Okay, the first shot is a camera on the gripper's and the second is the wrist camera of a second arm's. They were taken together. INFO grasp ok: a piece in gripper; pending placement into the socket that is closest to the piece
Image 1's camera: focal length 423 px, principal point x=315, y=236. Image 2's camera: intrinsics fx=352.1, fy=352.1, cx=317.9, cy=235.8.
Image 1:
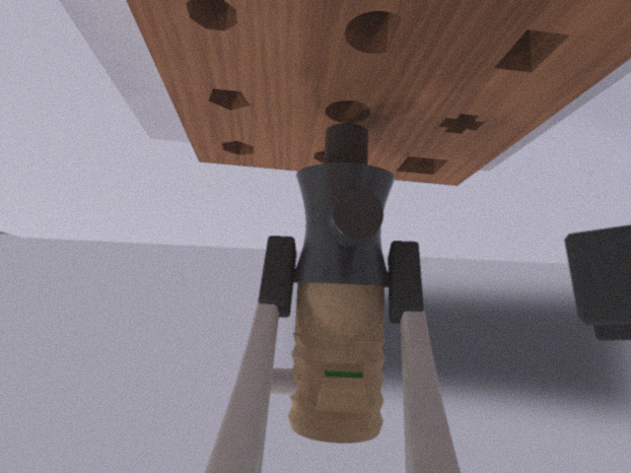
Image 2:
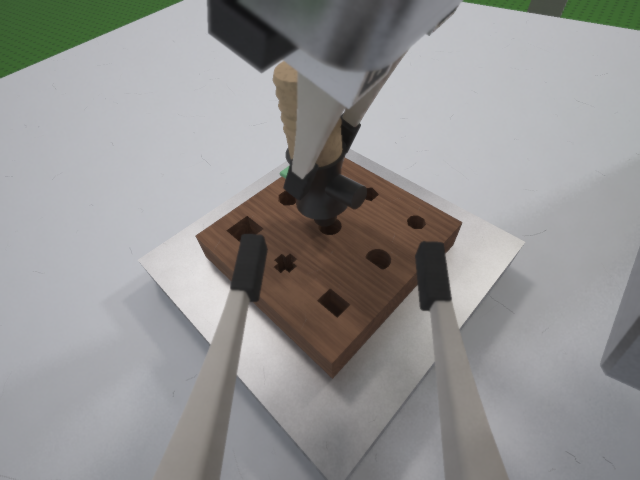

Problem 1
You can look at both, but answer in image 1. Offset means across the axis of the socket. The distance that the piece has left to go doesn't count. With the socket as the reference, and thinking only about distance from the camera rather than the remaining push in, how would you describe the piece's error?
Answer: Further from the camera than the target
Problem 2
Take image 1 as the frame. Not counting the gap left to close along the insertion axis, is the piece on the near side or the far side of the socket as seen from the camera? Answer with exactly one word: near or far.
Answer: far
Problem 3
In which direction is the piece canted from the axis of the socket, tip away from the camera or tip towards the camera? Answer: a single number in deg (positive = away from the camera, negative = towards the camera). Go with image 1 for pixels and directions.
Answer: -4
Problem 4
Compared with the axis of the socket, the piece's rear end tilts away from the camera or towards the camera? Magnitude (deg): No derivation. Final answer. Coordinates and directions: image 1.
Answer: 4° away
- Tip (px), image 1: x=347, y=131
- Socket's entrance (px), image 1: x=347, y=112
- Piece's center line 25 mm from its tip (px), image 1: x=342, y=231
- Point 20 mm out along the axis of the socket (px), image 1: x=344, y=190
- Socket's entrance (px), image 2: x=330, y=226
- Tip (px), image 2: x=325, y=218
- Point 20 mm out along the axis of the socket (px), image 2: x=328, y=195
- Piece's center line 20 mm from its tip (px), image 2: x=320, y=186
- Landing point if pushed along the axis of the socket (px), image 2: x=325, y=223
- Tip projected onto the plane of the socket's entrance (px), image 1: x=347, y=117
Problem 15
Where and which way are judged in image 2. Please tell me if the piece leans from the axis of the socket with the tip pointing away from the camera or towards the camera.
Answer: Towards
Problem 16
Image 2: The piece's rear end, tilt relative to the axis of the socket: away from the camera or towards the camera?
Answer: Away
